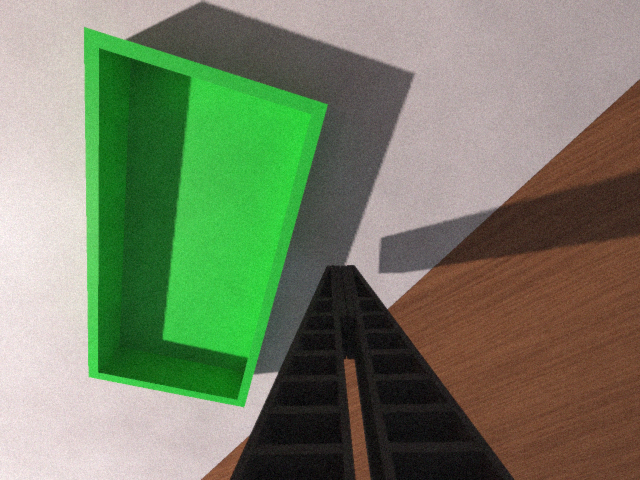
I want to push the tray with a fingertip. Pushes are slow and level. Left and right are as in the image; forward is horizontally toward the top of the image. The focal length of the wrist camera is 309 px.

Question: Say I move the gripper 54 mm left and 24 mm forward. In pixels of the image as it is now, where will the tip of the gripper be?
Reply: (191, 226)

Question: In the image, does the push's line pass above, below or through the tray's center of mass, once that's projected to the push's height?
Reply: Above it

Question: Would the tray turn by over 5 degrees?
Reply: Yes.

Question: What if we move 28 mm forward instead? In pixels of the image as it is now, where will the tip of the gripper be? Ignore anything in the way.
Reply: (342, 216)

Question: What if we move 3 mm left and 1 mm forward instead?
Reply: (333, 282)

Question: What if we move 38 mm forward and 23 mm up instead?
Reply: (349, 210)

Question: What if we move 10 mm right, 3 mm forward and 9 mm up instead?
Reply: (370, 289)

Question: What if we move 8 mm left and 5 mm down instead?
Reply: (321, 276)

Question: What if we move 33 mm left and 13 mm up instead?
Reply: (249, 304)
